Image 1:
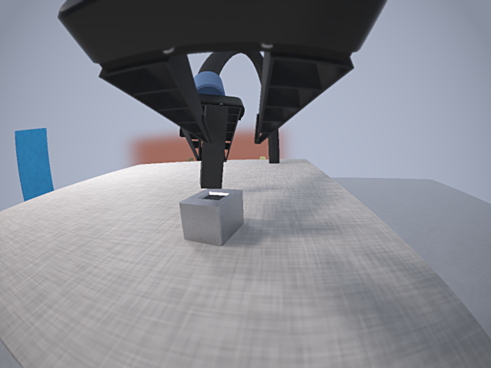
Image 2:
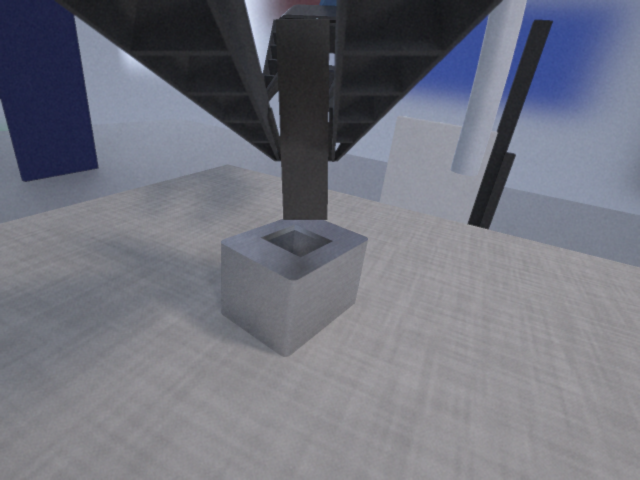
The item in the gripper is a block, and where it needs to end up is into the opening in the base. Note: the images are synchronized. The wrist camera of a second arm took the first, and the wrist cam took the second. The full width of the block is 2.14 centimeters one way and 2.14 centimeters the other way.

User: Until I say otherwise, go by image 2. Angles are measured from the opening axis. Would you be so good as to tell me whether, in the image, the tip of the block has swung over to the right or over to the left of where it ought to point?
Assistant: It has swung 7° over to the right.

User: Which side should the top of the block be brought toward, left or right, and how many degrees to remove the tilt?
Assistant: Right, 7°

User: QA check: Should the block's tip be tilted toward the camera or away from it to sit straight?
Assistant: The tip should be tilted 5° away from the camera.

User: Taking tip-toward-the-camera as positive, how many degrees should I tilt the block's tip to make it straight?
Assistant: -5 degrees

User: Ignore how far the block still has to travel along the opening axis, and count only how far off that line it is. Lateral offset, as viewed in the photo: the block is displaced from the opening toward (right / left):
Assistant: Right

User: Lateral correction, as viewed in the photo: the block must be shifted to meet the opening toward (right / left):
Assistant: Left

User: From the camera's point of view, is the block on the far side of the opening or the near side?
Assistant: The far side

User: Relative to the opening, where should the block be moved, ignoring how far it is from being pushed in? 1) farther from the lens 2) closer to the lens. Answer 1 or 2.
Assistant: 2

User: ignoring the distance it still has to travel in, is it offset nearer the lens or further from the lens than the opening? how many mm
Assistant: further from the lens, 4.8 mm
